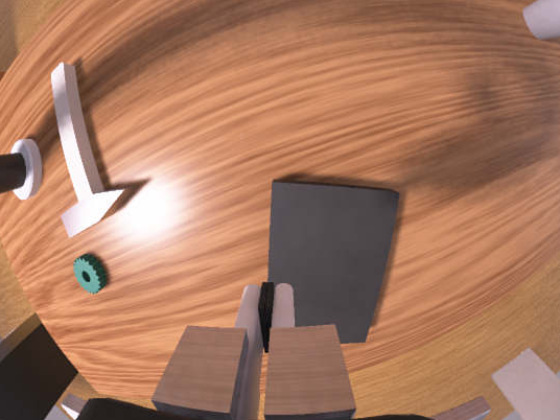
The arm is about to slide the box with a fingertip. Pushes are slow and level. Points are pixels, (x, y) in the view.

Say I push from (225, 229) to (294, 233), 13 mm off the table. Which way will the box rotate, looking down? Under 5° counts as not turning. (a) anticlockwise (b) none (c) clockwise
c
